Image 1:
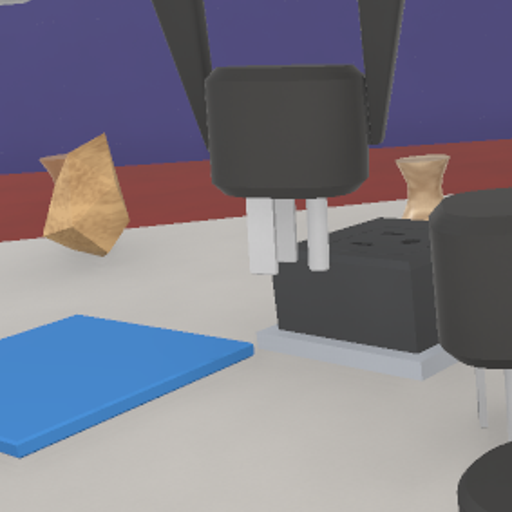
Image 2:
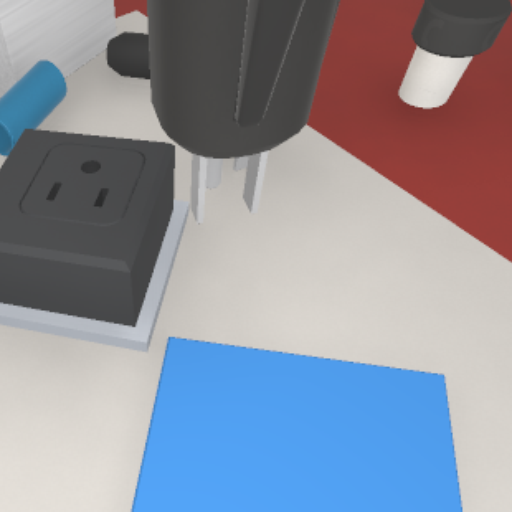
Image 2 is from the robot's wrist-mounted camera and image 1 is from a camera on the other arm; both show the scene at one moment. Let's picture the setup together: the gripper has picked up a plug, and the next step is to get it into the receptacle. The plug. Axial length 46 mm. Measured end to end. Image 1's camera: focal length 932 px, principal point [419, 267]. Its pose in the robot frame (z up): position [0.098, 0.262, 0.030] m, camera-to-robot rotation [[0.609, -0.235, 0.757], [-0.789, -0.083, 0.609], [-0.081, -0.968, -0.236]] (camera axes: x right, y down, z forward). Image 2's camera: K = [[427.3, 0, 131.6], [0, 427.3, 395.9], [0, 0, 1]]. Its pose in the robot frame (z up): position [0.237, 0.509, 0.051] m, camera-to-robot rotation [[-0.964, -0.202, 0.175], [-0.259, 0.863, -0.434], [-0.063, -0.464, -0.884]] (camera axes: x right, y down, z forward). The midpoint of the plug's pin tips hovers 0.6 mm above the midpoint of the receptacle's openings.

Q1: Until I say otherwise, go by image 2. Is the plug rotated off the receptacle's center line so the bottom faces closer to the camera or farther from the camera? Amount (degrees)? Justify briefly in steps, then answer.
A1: If it were straight, the plug would be seen about 53° from end-on
It's seen about 56° from end-on
Its tail end leans 56 - 53 = 3° farther from the camera, so its bottom points closer to the camera
Answer: Closer, 3°

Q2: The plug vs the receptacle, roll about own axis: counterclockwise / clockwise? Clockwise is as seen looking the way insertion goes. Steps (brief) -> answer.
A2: Across its bottom, its midline runs from [188, 203] to [246, 192]
Matched to the receptacle, that would run from [188, 195] to [247, 200]
So it's rolled about 25° counterclockwise
Answer: Counterclockwise

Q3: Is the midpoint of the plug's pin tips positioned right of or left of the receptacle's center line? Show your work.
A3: Bottom at [217, 198], receptacle at [83, 181]
Gap along the axis ≈ 0.6 mm
Pushed straight in, it lands at [217, 200]
Its miss has a component of 132.3 px right
Scale that way ≈ 4.0 px/mm
Offset = 132.3 / 4.0 = 33.1 mm
Answer: Right

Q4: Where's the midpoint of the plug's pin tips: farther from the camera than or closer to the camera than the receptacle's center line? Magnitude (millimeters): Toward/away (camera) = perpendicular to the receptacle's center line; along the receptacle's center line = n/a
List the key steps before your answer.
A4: Image 2: bottom at [217, 198], receptacle at [83, 181]
Image 1: bottom at [295, 268], receptacle at [393, 240]
Let g be the gap along the axis, d the offset away from image 2's camera, and s the offset to the right in image 2
s ≈ 33.1 mm
In image 2 it looks -8.3 mm out along the axis: 0.82 g + 0.56 d - 0.09 s = -8.3
In image 1 it looks -23.3 mm across the axis (right is positive): 0.91 d - 0.42 s = -23.3
Solving: g = 0.6 mm, d = -10.3 mm
Answer: Closer, 10.3 mm

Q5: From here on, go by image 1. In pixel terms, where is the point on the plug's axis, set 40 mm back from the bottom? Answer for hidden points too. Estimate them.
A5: [286, 94]

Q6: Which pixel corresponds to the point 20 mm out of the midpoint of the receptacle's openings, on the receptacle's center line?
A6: [386, 163]

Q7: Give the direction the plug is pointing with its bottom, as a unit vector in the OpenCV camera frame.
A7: [0.02, 0.97, 0.24]

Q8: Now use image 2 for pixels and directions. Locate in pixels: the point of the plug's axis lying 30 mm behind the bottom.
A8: [231, 47]

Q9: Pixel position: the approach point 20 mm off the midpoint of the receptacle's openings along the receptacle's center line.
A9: [68, 97]

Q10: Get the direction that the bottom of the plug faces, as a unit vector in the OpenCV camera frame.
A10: [0.09, 0.51, 0.85]

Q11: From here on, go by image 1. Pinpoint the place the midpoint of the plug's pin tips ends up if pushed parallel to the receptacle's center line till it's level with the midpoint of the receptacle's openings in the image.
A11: [295, 271]
